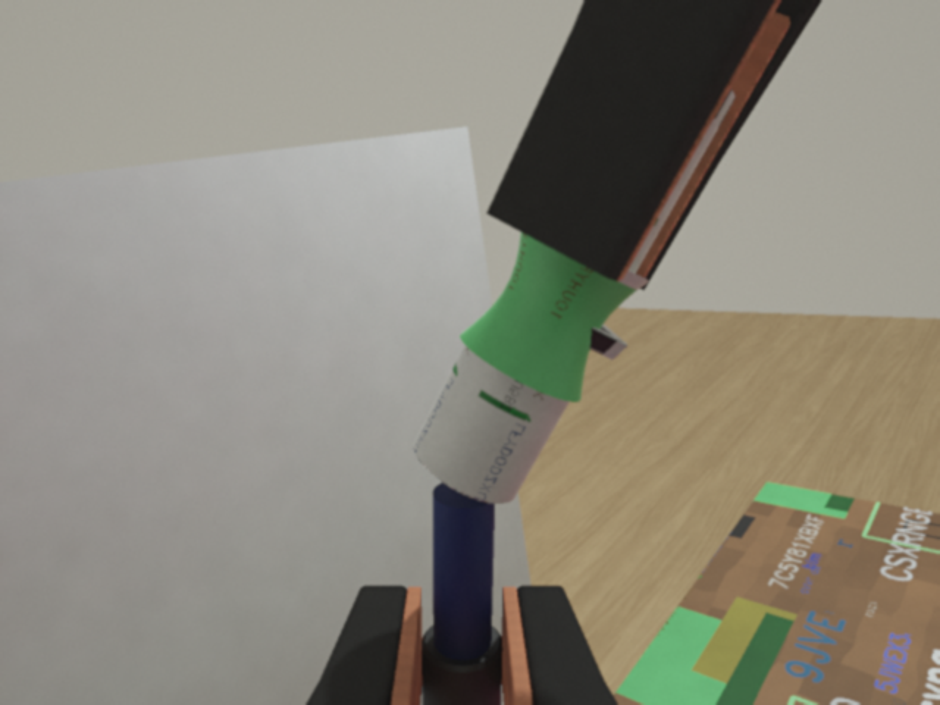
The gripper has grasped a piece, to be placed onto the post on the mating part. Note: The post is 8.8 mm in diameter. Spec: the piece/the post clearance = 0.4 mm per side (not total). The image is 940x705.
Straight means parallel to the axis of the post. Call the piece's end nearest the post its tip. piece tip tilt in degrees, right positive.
-26

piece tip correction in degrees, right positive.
26

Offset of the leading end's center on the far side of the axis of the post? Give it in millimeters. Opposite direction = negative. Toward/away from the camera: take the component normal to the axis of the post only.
0.0
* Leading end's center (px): [463, 469]
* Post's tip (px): [463, 492]
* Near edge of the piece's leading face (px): [464, 495]
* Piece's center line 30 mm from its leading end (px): [570, 275]
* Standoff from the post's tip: 3.5 mm
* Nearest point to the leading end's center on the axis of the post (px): [464, 470]
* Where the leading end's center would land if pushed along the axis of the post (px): [463, 492]
